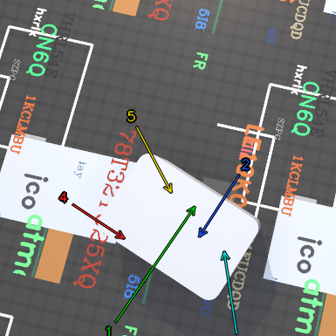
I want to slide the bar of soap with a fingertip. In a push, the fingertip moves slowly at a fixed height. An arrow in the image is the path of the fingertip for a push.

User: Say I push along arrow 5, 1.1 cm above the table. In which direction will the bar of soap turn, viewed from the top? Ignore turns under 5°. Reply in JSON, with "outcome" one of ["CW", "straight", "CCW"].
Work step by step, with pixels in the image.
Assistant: The push goes from [136, 127] to [170, 191].
In the image, it goes mostly down.
The center of mass is at [183, 224].
The push's line passes through the center of mass.
Pushing down, through the center of mass, slides it with almost no turn.
Answer: {"outcome": "straight"}
